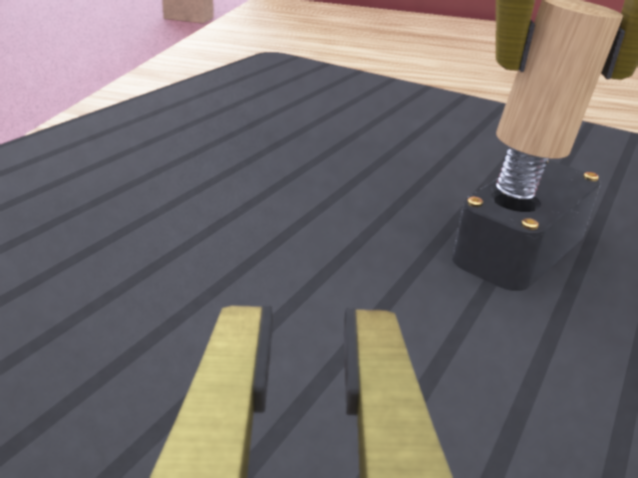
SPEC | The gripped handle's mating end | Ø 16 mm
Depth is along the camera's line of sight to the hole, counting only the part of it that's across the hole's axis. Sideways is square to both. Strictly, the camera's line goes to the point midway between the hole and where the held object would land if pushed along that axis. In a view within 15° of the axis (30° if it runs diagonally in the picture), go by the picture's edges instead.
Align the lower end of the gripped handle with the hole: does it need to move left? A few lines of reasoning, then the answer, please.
Tip at (514, 190), hole at (516, 200)
Gap along the axis ≈ 3.5 mm
Pushed straight in, it lands at (512, 198)
Its miss has a component of 3.5 px left
Scale that way ≈ 2.56 px/mm
Offset = 3.5 / 2.56 = 1.4 mm
Answer: no
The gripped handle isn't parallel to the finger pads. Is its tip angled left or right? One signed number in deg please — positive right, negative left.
-5
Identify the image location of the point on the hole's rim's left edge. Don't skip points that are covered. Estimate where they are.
(495, 195)
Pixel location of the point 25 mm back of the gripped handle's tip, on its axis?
(535, 133)
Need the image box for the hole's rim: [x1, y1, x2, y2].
[494, 190, 537, 210]
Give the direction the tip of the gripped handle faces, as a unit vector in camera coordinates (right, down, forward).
[-0.15, 0.83, 0.53]
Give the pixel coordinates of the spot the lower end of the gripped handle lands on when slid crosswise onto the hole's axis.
(518, 192)
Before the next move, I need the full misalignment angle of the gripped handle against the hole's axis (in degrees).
5
